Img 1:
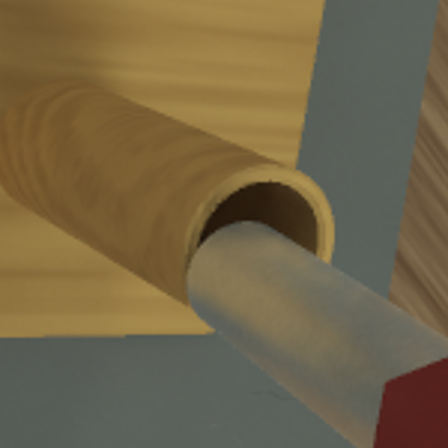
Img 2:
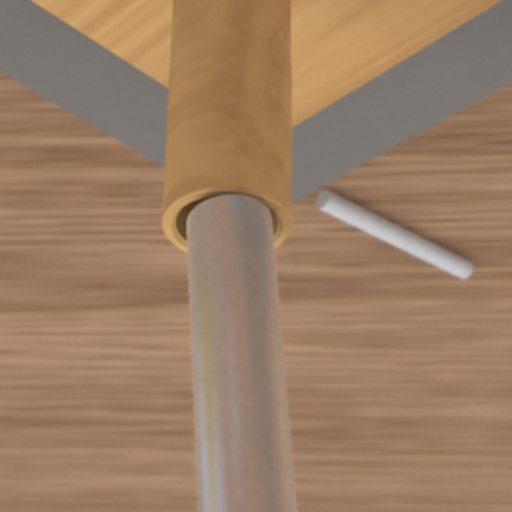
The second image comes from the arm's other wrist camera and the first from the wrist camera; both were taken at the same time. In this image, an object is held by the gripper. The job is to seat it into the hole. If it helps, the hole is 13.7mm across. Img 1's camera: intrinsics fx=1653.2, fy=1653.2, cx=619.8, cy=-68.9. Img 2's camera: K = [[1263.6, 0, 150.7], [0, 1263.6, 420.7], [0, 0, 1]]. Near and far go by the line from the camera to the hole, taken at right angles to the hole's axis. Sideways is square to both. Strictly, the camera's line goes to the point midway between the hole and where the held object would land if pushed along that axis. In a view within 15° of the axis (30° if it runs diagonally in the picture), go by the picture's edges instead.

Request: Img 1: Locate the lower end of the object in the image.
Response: (240,276)

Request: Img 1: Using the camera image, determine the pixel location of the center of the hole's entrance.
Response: (262,248)

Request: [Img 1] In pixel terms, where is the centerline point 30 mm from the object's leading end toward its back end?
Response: (367,367)

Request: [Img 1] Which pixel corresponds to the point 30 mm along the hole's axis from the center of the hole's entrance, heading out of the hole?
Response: (421,329)

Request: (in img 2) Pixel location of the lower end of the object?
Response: (229,222)

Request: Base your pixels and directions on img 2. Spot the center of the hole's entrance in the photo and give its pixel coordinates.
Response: (226,227)

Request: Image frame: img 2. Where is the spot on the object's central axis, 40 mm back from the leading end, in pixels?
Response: (246,497)

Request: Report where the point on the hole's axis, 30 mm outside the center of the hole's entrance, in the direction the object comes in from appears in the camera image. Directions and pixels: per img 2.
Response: (222,430)

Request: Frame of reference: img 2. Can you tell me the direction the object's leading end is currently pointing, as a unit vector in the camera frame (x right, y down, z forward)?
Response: [-0.02, -0.86, 0.50]

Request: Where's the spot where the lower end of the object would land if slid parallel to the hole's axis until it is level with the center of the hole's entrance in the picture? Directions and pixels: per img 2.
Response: (229,211)

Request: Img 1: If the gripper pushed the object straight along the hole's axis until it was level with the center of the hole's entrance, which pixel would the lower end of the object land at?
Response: (232,271)

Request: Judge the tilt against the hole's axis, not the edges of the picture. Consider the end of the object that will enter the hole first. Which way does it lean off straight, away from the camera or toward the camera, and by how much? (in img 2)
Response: Away from the camera, 4.7°

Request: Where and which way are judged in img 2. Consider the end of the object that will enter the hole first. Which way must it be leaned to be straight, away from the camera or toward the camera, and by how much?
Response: Toward the camera, 4.7°

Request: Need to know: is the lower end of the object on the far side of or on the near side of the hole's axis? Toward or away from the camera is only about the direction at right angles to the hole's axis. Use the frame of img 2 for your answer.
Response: Near side

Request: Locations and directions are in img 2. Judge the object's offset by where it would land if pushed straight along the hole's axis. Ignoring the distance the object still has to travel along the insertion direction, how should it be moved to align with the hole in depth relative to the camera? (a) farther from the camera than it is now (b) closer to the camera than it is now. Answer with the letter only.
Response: a

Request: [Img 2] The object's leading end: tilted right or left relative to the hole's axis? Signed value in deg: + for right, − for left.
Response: -3.8

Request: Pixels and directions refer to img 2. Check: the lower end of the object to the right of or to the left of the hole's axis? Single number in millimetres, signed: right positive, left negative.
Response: 0

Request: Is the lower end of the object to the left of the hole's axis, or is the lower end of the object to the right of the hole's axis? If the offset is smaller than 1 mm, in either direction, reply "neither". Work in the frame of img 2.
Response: neither

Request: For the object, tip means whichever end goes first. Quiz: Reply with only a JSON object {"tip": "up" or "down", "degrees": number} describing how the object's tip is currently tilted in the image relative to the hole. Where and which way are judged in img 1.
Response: {"tip": "up", "degrees": 2.9}

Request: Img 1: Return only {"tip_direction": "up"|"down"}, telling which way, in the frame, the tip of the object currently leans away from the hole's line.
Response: {"tip_direction": "up"}
